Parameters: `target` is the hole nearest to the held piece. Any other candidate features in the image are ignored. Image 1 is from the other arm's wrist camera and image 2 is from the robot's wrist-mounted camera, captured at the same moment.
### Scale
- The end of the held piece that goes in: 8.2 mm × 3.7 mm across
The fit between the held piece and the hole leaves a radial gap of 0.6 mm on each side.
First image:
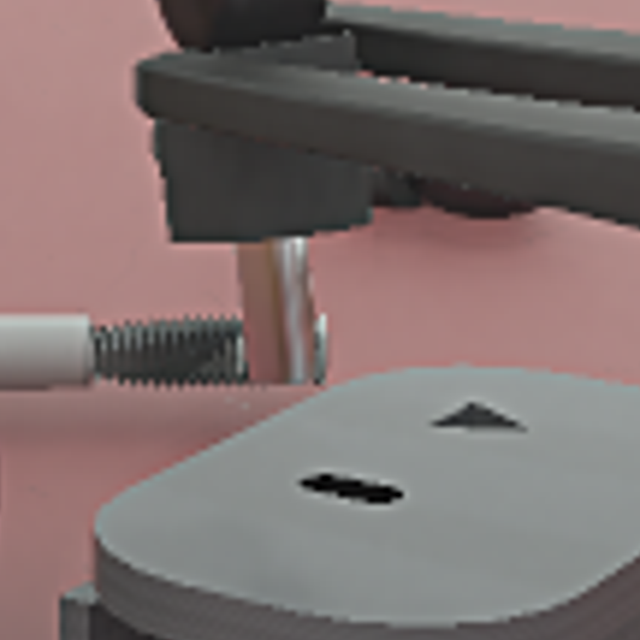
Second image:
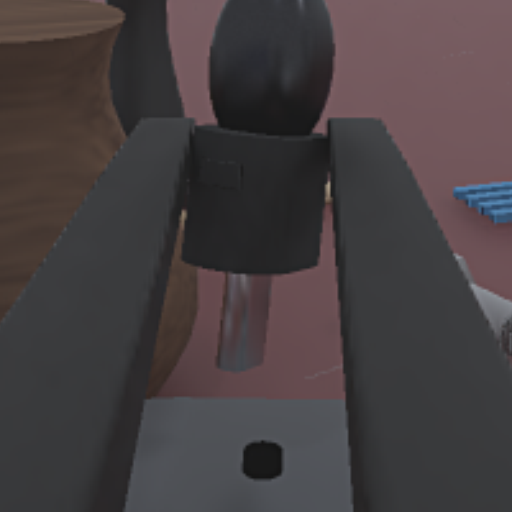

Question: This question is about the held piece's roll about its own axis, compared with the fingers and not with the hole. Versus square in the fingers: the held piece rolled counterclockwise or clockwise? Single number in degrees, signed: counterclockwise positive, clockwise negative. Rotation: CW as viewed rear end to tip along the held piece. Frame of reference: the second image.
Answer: -26
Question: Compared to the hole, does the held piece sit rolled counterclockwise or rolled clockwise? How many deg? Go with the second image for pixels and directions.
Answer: clockwise, 27 degrees
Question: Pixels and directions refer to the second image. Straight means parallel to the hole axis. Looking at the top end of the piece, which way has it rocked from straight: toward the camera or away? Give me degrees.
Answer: Away from the camera, 12°
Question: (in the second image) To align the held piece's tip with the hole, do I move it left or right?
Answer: right
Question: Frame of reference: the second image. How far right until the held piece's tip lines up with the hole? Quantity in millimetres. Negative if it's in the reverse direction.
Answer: 2.9
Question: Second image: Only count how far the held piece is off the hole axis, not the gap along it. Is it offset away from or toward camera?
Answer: Away
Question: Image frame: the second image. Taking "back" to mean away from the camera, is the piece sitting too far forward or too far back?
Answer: too far back
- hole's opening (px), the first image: [351, 488]
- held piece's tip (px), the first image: [285, 380]
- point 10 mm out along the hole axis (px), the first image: [355, 378]
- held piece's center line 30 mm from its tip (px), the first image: [247, 30]
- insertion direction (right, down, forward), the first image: [0.04, 0.94, 0.33]
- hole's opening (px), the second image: [262, 460]
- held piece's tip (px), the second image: [239, 365]
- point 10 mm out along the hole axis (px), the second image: [264, 382]
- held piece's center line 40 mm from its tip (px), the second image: [274, 38]
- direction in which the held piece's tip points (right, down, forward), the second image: [-0.11, 0.99, 0.01]
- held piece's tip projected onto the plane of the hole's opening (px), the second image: [239, 438]
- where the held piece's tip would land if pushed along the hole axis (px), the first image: [282, 487]
